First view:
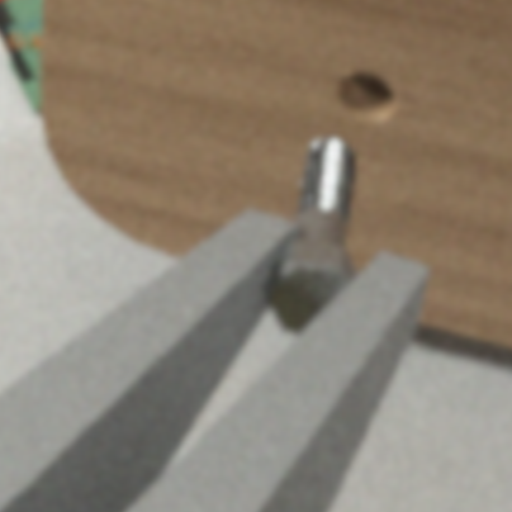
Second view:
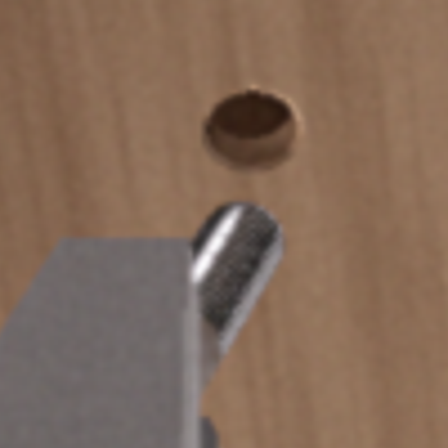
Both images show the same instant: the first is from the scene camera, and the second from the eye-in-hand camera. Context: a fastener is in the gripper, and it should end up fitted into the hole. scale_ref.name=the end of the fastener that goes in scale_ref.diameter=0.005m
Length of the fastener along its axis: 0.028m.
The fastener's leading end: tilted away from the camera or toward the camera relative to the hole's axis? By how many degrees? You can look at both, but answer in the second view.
away, 12 degrees

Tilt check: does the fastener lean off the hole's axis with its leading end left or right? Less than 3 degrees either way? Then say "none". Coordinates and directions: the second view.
right

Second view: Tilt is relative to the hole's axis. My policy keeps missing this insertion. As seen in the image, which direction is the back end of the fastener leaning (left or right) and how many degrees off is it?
Left, 15 degrees

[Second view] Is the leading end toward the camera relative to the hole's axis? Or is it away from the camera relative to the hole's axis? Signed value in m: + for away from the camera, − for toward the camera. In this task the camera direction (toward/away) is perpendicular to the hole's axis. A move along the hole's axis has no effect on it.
0.0003

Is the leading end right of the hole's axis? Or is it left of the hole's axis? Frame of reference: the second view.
left

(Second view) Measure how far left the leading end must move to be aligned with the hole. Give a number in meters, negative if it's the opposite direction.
-0.0007
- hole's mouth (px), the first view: (366, 96)
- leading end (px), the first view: (331, 159)
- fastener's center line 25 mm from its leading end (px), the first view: (313, 287)
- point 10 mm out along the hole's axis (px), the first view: (335, 161)
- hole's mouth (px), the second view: (252, 131)
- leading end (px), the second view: (243, 238)
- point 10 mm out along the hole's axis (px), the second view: (256, 226)
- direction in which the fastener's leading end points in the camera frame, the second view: [0.06, -0.27, 0.96]
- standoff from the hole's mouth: 0.0107 m
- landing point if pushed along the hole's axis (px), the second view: (240, 135)
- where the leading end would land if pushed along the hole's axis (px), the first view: (364, 90)

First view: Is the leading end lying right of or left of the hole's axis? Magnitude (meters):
left, 0.0004 m

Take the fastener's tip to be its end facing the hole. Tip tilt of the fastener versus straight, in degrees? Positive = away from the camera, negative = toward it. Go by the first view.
+17°

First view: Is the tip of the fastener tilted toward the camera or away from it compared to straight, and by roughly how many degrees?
Away from the camera, 17°
